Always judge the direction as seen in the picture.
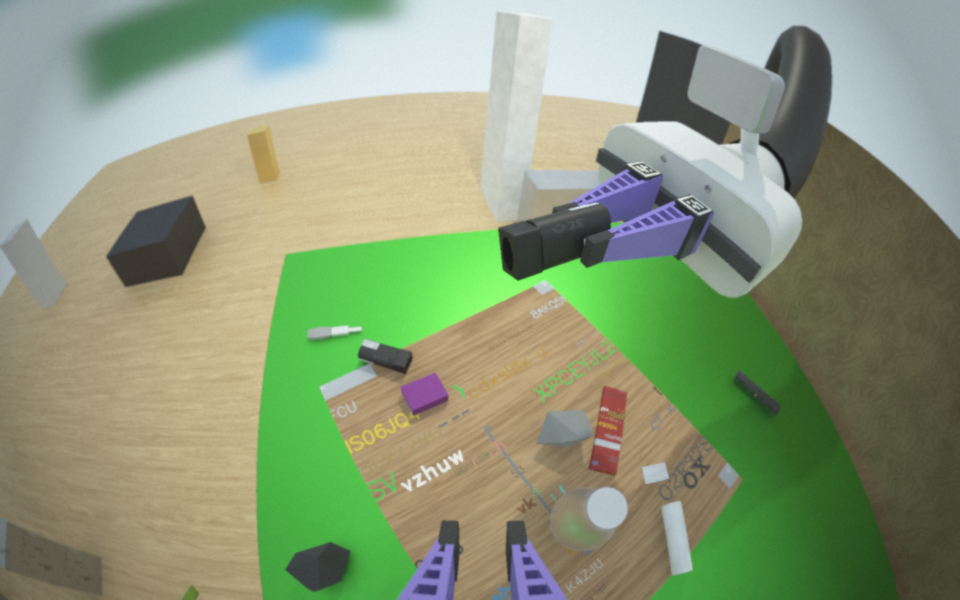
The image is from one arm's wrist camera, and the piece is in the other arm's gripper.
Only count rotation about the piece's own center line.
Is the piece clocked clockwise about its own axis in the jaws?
no
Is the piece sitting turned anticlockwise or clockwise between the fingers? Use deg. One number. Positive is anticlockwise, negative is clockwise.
19.8
